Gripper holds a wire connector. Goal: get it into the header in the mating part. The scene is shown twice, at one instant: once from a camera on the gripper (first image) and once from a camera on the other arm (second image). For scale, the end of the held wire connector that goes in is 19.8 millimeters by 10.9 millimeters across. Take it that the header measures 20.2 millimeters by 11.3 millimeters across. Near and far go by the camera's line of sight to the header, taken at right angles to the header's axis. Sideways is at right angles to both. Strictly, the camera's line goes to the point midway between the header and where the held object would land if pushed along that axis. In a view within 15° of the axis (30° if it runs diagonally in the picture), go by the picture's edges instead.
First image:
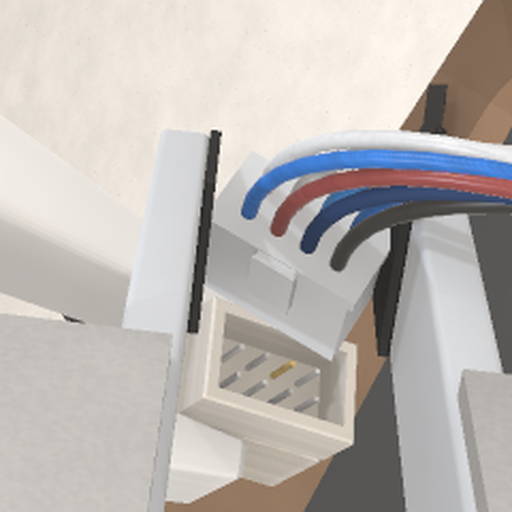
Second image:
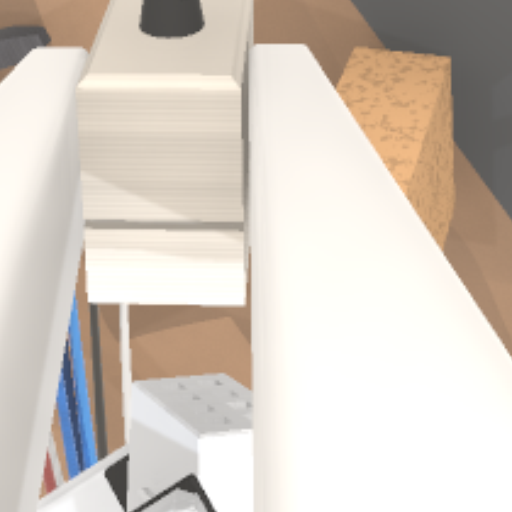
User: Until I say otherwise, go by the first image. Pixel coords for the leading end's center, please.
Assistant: (286,291)
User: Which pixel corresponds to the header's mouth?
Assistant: (284,369)
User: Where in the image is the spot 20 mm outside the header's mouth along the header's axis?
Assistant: (362,320)
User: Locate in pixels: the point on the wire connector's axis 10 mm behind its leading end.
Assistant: (294,257)
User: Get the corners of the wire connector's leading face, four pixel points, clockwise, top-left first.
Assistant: (244,224), (371,298), (330,362), (202,284)
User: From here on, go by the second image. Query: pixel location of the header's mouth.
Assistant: (179,234)
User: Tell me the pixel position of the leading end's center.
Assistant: (213,400)
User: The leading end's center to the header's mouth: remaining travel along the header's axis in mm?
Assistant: 13.8 mm
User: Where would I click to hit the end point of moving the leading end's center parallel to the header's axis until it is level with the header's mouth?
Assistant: (210,283)
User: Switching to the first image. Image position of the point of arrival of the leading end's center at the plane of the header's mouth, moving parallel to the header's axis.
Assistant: (236,327)
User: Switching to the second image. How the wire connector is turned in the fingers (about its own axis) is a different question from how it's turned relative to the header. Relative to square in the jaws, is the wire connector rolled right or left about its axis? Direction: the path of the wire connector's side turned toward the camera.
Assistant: right
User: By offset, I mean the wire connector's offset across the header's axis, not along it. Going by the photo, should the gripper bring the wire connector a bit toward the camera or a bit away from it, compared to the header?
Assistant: A bit away from the camera, 8.6 mm.
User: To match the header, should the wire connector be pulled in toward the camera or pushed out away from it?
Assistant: Pushed out
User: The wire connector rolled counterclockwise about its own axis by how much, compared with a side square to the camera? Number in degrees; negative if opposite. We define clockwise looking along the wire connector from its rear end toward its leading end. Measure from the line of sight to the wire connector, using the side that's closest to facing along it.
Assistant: -23
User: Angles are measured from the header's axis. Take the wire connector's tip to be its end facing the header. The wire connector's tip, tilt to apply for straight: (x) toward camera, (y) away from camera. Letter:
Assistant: x
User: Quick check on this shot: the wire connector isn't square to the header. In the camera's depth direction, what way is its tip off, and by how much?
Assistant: Away from the camera, 25°
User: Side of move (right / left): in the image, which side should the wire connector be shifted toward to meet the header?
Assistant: Left
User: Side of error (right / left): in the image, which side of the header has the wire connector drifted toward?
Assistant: Right
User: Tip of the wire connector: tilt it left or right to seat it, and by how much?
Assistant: Left by 4°
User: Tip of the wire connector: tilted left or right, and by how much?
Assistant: Right by 4°
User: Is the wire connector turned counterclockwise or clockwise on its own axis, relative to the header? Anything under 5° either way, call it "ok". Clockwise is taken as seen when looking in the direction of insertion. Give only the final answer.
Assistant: clockwise
